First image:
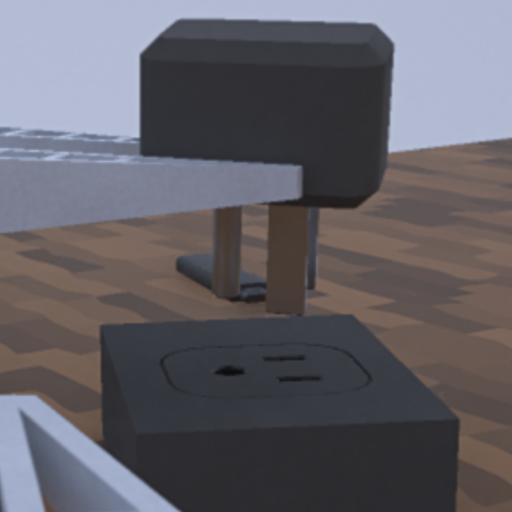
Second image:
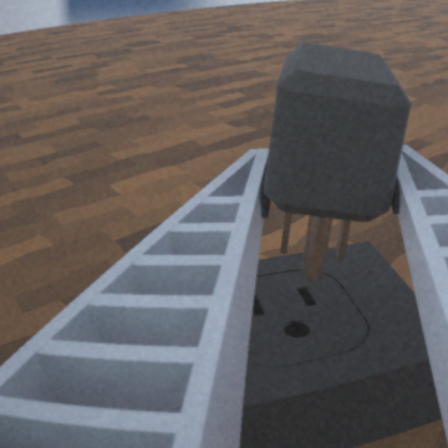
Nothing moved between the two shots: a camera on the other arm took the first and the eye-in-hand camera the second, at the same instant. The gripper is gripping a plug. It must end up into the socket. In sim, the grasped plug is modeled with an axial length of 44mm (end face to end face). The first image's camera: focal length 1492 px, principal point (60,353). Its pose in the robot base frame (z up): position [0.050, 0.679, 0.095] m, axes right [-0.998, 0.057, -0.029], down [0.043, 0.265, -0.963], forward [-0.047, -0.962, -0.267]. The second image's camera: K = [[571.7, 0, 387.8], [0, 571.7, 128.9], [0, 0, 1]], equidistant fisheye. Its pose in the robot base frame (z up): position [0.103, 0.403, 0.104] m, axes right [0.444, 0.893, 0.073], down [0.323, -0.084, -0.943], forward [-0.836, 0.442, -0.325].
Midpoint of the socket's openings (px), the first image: (263,369)
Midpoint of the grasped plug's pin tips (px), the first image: (260,298)
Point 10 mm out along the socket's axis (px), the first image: (263,313)
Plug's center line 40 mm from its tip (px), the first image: (267,58)
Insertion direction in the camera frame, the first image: [0.03, 0.96, 0.27]
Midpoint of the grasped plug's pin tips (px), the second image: (312,262)
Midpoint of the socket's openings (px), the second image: (288,313)
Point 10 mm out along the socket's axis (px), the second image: (288,277)
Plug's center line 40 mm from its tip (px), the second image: (340,83)
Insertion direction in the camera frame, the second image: [-0.07, 0.94, 0.33]
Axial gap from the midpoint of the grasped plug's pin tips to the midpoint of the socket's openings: 14 mm
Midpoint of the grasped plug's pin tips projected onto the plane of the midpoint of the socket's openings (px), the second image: (311,312)
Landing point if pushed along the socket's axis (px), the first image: (260,377)
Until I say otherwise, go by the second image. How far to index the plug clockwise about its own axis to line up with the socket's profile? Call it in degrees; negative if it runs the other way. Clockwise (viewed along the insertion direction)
-20.1
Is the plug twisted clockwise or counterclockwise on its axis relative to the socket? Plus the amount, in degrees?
Clockwise, 20.1 degrees
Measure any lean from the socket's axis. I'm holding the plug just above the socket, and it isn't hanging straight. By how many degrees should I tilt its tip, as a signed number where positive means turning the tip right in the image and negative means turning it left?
6.7°
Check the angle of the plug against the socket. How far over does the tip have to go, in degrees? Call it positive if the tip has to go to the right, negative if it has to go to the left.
+6.7°
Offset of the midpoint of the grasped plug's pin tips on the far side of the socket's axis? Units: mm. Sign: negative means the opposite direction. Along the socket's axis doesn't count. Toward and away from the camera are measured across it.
0
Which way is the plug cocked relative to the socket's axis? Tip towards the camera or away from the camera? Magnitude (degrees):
Towards, 2.1 degrees
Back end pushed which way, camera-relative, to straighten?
Toward the camera.
